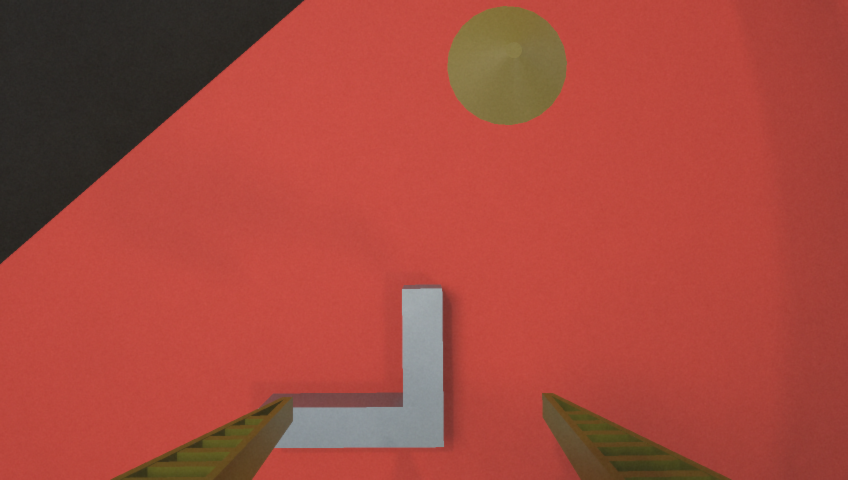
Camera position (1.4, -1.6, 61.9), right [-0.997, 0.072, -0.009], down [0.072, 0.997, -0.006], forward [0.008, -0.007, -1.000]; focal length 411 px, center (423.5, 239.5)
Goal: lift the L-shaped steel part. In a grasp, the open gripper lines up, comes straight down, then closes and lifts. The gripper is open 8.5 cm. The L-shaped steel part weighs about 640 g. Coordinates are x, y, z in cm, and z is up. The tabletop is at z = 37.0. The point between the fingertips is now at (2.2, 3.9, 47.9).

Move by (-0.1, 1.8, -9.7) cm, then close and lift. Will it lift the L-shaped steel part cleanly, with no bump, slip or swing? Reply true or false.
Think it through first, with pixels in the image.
Open fingertips: (351, 371) and (498, 369)
Their height above the table: 1.2 cm
Way in: clear.
The fingers overlap it by 1.0 cm from their tips.
Width at the pads: 2.1 cm
Once gripped, the pads press on it head-on.
Weight: about 640 g
Center of mass: (381, 389), 2.7 cm horizontally from the middle of where it's gripped
The pads can hold that.
Answer: true

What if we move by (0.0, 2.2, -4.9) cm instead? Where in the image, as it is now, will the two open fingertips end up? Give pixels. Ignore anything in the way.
(331, 414) and (516, 411)

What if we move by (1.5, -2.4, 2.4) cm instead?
(206, 363) and (506, 358)

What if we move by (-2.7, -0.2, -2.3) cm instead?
(378, 376) and (593, 372)

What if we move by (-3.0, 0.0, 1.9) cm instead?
(373, 426) and (661, 422)

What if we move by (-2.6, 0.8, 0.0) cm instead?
(369, 427) and (619, 424)

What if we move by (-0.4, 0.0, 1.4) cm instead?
(291, 426) and (568, 422)

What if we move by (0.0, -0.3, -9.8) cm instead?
(347, 334) and (494, 332)

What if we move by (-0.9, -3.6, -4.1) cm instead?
(338, 289) and (531, 285)
